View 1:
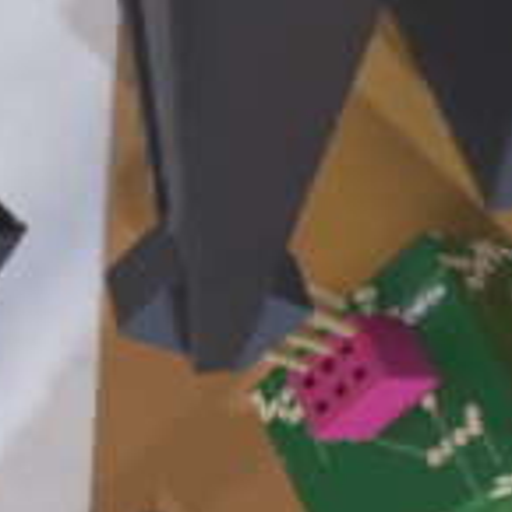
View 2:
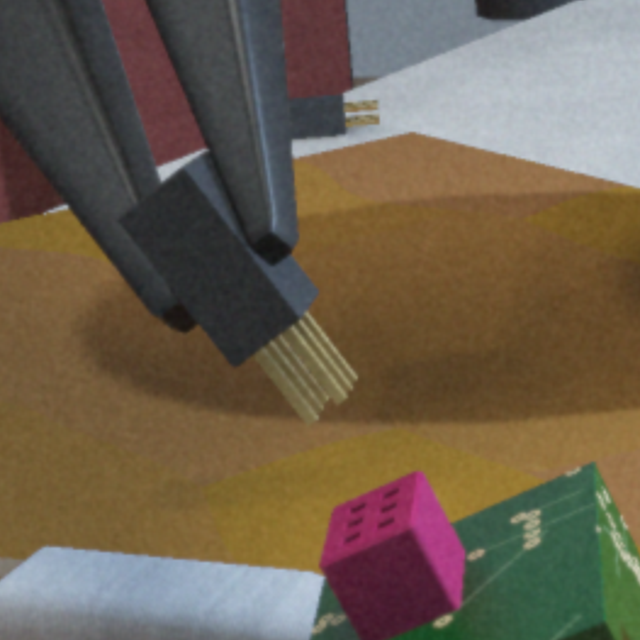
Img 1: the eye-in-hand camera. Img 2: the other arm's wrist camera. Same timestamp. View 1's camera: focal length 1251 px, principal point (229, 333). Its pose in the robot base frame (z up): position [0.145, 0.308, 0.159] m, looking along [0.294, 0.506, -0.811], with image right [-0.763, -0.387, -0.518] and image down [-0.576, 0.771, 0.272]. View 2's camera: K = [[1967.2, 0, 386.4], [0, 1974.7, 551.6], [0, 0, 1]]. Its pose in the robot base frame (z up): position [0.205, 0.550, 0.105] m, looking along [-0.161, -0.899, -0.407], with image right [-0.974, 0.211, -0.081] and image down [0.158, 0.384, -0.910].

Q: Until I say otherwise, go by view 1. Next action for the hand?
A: Tilt the held plug's back end 12 degrees toward the bottom of the picture and 2 degrees nearer to the camera, pivoting on its leading end. Move the held plug 5 mm toward the bottom of the picture and 6 mm further from the camera. Then push it straight in.
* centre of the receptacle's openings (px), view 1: (332, 376)
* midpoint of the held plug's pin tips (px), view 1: (323, 335)
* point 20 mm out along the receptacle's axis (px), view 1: (210, 374)
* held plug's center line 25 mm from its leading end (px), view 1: (151, 271)
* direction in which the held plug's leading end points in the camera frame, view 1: [0.71, 0.25, 0.65]
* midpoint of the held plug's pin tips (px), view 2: (333, 401)
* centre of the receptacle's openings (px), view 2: (370, 514)
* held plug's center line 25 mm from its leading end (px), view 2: (169, 189)
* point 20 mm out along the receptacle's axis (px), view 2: (269, 329)
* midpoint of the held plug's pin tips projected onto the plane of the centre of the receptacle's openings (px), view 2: (376, 482)
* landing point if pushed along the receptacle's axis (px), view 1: (376, 338)
